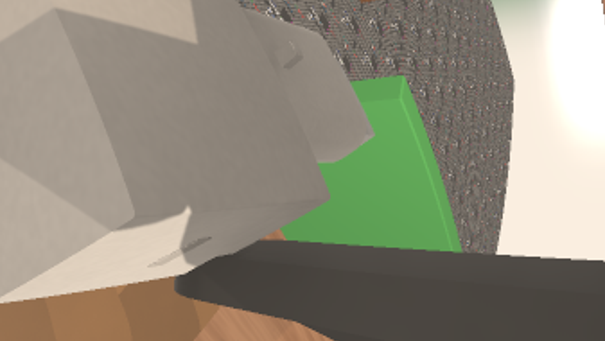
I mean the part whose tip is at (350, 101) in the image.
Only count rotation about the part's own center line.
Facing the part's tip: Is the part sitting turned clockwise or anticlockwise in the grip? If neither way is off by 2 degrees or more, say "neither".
Clockwise
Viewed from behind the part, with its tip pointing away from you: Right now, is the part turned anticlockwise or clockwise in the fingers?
Anticlockwise
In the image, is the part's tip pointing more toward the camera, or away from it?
Away
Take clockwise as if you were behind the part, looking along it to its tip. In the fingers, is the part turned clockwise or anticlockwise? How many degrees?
26 degrees anticlockwise
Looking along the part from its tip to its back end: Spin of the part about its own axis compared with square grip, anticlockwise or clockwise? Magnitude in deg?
26 degrees clockwise
